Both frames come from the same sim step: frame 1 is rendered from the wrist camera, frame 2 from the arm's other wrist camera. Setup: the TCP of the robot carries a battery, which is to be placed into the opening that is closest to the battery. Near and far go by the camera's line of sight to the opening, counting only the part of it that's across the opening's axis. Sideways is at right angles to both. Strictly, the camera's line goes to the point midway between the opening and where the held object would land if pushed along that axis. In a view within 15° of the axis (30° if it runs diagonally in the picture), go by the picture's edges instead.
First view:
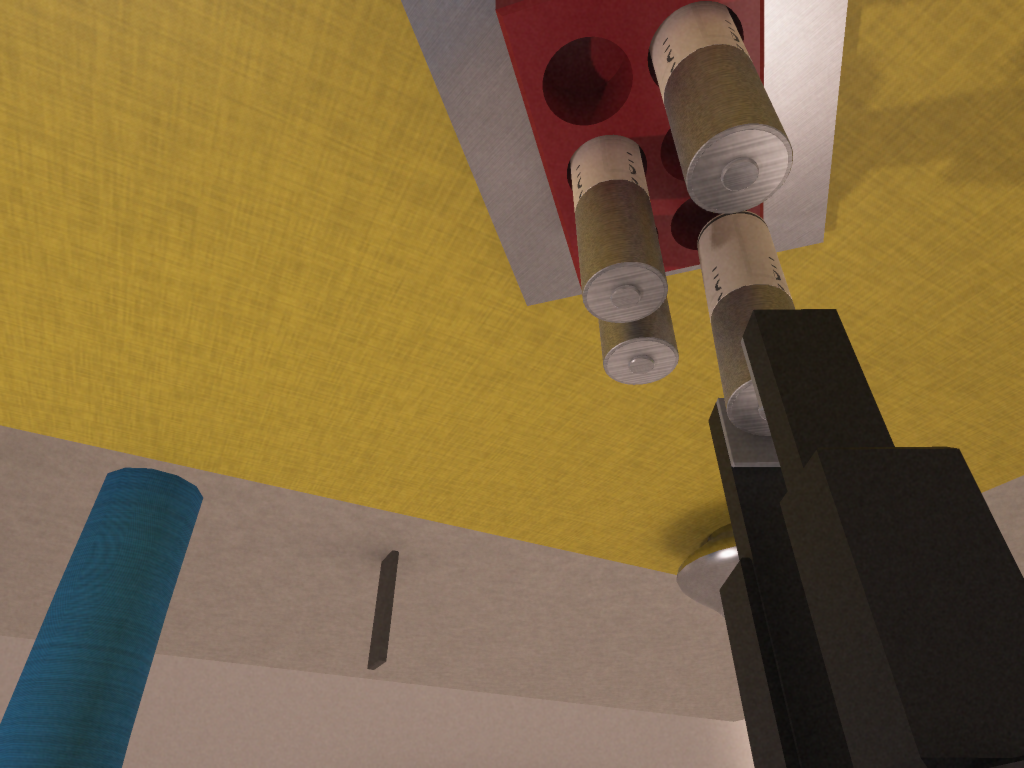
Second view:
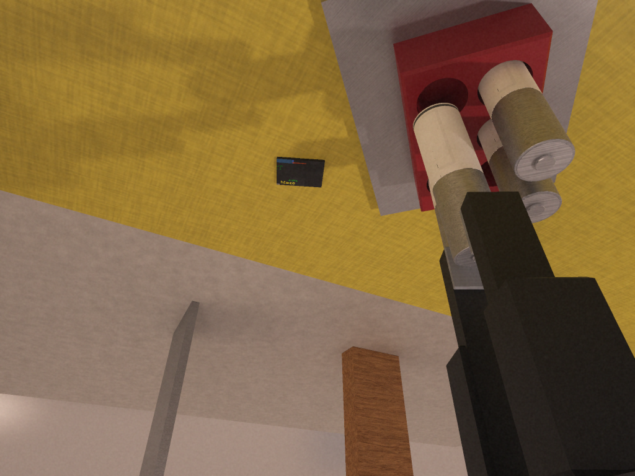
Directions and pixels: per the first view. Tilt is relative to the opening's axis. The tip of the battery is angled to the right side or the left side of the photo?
It is angled to the right side.

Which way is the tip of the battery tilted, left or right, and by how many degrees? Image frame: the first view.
Right, 2 degrees

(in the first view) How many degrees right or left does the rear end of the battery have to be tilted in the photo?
2° right.

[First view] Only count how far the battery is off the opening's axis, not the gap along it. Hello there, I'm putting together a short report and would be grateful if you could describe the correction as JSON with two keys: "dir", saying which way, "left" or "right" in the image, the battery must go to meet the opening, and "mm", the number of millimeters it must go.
{"dir": "left", "mm": 5.1}

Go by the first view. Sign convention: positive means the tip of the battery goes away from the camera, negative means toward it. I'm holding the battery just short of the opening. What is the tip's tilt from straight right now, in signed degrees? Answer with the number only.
9
